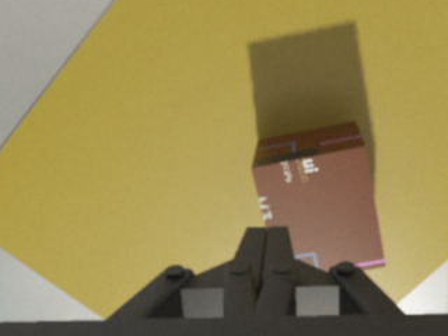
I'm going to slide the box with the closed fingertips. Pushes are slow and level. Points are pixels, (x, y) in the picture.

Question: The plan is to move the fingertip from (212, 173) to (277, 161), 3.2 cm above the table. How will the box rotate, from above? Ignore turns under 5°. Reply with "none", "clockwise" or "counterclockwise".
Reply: clockwise

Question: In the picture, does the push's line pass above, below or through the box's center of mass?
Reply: Above it

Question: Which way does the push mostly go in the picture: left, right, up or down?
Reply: right
